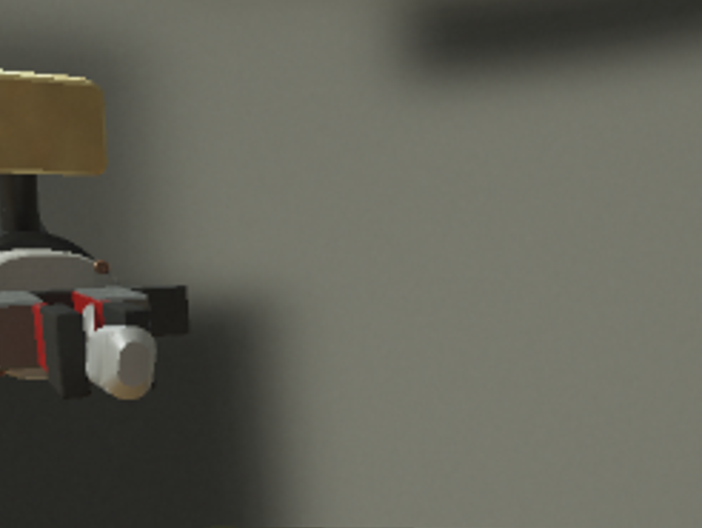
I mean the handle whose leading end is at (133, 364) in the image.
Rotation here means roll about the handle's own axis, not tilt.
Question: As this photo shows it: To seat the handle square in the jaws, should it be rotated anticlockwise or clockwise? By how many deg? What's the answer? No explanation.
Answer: 12.9° anticlockwise
